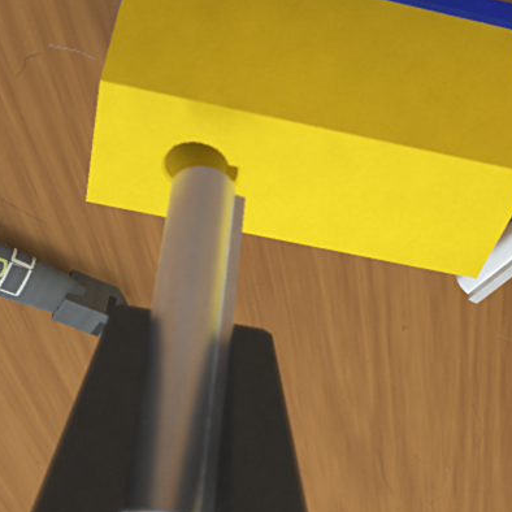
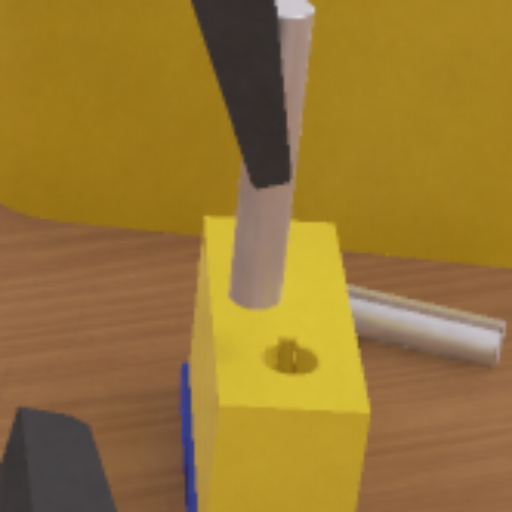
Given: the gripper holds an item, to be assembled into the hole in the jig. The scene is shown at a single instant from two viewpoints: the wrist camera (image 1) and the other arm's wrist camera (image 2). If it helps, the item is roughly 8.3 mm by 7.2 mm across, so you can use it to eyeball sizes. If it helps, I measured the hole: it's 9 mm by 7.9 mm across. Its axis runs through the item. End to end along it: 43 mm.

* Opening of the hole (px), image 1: [196, 167]
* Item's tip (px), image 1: [203, 187]
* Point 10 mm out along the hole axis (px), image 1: [185, 228]
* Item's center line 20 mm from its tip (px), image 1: [184, 327]
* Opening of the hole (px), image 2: [290, 357]
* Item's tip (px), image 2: [254, 298]
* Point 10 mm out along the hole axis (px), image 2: [298, 295]
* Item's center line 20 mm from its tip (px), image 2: [268, 166]
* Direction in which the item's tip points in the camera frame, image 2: [-0.03, 0.86, 0.51]
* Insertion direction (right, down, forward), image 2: [-0.03, 0.85, 0.52]
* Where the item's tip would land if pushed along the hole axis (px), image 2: [248, 351]
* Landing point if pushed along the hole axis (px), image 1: [211, 135]
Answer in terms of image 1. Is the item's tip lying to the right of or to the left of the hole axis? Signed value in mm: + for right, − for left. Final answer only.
1.2
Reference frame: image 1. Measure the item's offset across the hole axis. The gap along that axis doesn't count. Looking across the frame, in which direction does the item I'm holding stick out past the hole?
To the right.
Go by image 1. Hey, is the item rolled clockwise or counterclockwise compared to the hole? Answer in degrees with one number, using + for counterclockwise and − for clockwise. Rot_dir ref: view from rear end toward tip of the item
-11
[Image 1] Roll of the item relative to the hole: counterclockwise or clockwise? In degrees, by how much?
11 degrees clockwise
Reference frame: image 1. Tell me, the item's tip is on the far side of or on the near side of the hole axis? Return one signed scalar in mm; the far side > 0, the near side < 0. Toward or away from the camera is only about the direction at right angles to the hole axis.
-5.7
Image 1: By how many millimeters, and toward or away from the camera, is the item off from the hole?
5.7 mm toward the camera.
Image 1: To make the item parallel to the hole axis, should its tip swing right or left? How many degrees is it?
1 degree right
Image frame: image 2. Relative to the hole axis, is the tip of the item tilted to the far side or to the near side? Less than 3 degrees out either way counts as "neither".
neither
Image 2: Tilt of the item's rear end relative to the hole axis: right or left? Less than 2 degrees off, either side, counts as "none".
none
